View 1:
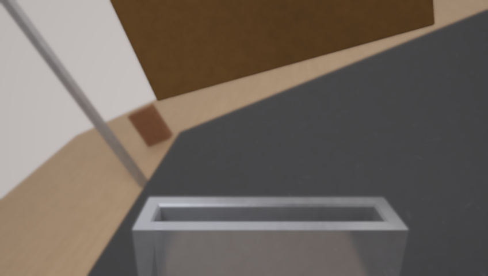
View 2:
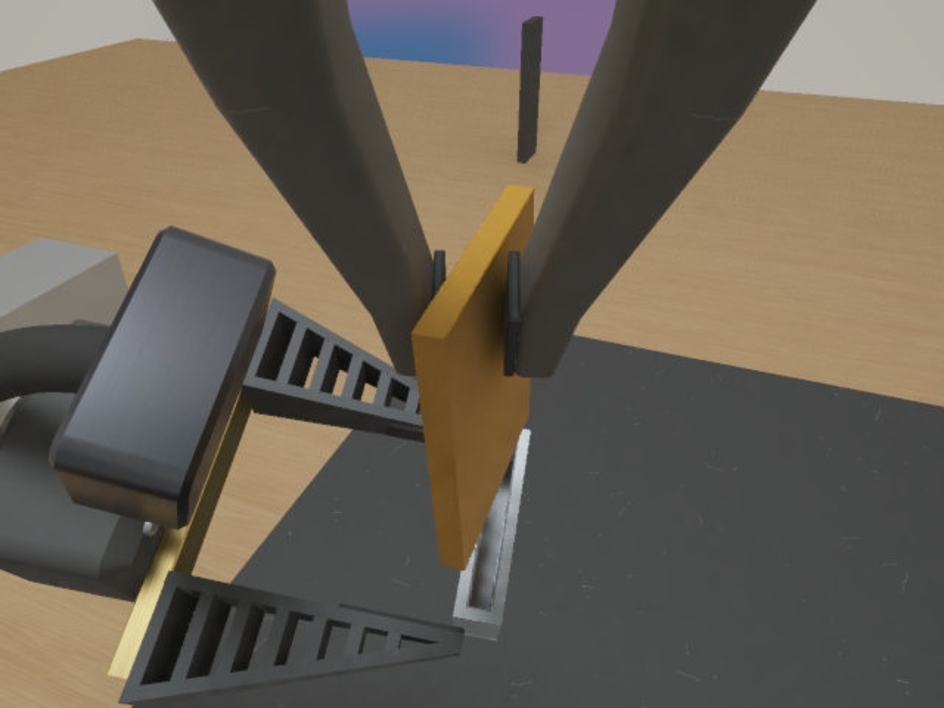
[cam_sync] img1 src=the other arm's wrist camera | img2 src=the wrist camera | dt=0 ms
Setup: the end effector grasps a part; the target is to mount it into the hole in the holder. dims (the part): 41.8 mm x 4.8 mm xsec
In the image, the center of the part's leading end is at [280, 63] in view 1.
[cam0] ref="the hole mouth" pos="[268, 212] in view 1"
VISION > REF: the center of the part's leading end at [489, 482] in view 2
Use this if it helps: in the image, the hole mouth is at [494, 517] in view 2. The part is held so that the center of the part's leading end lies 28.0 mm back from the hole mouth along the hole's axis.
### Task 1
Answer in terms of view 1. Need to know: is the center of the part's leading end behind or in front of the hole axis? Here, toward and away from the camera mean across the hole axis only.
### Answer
In front
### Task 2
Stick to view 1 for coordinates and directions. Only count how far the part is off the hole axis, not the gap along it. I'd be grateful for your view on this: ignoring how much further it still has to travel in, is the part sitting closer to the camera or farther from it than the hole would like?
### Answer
closer
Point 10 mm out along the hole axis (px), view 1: [269, 164]
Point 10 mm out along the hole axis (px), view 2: [496, 504]
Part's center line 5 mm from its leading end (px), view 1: [272, 31]
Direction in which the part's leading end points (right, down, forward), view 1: [0.31, 0.85, 0.43]
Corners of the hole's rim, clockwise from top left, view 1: [159, 204], [374, 204], [385, 220], [153, 220]
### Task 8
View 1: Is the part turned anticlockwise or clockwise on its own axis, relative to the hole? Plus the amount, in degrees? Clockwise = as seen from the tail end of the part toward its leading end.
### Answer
Clockwise, 9.5°
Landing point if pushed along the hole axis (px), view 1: [275, 218]
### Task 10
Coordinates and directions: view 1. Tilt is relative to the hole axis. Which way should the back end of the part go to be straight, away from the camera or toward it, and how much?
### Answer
Away from the camera, 8.4 degrees.
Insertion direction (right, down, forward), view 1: [0.00, 0.94, 0.34]
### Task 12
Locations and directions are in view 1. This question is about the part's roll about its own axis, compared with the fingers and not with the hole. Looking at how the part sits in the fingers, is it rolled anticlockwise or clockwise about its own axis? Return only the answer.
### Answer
Clockwise
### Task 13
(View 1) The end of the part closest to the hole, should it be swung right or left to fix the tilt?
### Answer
It should be swung left.
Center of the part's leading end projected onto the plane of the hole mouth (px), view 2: [485, 520]
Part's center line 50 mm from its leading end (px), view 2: [481, 285]
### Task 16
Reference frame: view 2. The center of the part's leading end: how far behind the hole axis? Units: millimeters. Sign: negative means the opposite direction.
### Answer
-1.0
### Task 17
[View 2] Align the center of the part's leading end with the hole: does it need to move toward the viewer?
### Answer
No
